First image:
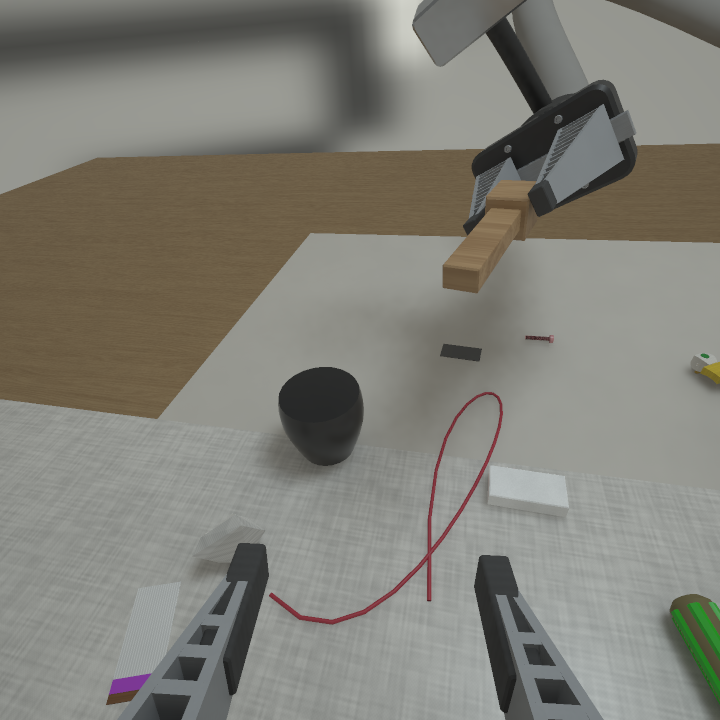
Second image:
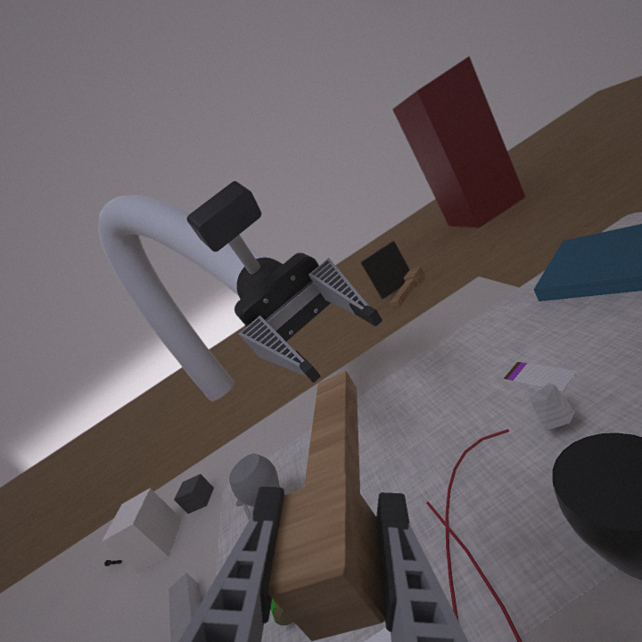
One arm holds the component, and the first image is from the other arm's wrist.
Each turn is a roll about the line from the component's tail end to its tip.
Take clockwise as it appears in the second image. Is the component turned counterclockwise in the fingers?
Yes

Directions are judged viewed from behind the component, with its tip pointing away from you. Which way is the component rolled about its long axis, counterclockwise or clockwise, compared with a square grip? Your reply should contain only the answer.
Counterclockwise

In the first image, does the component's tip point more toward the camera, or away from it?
Toward

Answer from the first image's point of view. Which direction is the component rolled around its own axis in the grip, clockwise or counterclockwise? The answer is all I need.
Clockwise
